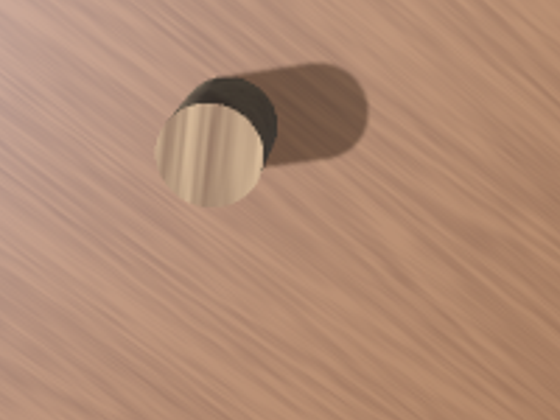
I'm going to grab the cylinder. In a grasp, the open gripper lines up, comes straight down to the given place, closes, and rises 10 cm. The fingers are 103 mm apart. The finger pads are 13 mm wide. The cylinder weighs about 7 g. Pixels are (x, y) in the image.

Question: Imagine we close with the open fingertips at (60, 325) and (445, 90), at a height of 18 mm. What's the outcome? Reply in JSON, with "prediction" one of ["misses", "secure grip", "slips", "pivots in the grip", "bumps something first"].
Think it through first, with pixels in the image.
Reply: Way in: clear.
The fingers overlap it by 11 mm from their tips.
They meet a corner or a slope.
That's too steep for friction to hold.
Answer: {"prediction": "slips"}
